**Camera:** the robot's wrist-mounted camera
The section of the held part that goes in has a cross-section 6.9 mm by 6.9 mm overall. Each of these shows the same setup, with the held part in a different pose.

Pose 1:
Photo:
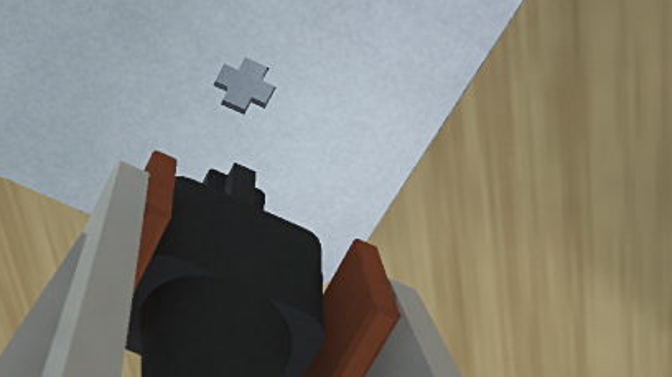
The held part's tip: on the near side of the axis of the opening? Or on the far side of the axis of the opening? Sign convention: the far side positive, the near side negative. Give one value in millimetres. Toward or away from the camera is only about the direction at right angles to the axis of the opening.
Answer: 0.0
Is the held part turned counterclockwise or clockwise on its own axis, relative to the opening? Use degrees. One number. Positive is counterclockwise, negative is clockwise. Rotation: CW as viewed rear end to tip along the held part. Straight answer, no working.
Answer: 0
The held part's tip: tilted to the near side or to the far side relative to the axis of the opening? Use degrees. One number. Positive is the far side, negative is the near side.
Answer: 0

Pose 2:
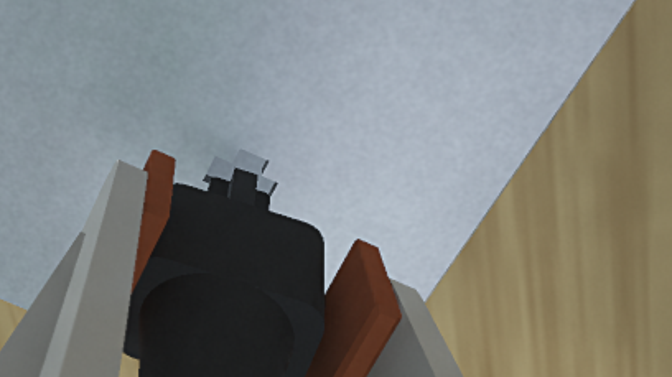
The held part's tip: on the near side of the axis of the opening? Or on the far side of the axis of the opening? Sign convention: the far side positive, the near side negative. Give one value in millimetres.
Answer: +0.3
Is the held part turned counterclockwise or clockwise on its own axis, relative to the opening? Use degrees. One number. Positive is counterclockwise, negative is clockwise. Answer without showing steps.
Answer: +7
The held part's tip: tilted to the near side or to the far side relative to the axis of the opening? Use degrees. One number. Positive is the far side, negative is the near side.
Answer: +2
